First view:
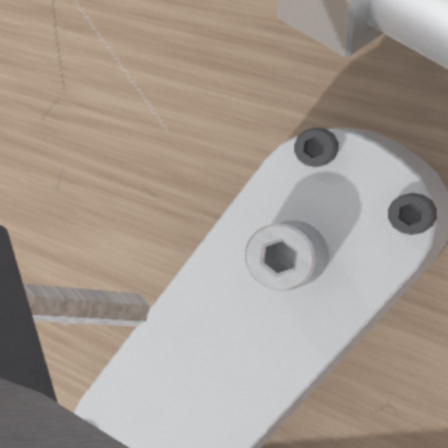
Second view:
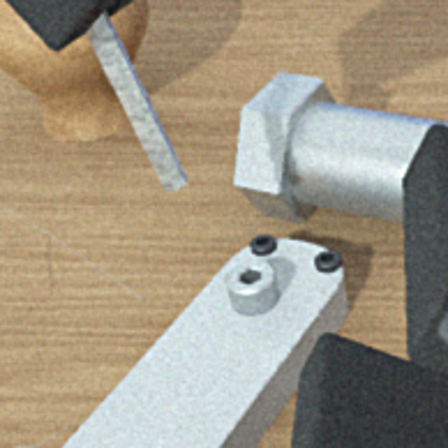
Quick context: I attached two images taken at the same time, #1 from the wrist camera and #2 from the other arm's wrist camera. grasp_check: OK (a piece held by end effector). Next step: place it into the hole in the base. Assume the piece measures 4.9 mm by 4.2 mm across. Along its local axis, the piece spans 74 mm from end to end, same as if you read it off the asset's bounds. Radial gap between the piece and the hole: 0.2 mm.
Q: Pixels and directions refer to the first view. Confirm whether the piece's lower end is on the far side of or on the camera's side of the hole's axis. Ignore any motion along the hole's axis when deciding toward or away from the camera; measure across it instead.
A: far side
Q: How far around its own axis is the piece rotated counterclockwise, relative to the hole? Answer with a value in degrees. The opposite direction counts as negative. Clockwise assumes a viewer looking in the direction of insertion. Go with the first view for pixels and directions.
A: 0.0
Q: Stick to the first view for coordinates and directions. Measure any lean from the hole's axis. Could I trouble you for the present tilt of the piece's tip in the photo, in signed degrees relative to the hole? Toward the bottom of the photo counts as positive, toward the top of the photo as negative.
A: +13.5°
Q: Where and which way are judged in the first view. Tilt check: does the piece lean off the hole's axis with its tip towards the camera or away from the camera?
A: towards
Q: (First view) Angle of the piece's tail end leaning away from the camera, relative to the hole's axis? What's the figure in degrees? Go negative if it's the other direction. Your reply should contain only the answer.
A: +7.9
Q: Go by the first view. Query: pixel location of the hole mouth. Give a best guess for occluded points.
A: x=278, y=257
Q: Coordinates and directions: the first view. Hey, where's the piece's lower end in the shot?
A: x=137, y=309
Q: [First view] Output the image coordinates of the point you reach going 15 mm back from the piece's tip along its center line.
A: x=66, y=305
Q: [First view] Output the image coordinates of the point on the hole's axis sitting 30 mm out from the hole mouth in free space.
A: x=199, y=281
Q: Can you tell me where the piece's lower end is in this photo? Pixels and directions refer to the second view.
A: x=177, y=185
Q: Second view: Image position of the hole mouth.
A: x=250, y=275
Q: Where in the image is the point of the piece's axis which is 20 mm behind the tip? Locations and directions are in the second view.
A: x=131, y=92
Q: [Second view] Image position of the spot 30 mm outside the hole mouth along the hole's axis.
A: x=224, y=158
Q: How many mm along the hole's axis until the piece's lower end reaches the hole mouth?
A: 29.0 mm
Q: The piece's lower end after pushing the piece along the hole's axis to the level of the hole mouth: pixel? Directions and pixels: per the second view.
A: x=206, y=299
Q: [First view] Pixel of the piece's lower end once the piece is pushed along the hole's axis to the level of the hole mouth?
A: x=218, y=284
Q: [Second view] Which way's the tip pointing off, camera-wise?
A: Toward the camera.
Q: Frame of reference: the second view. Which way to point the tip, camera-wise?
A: Away from the camera.
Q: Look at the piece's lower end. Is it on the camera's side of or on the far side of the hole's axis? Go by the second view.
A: camera's side
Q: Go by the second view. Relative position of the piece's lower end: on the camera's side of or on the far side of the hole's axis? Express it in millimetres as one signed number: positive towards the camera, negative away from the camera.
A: +4.3
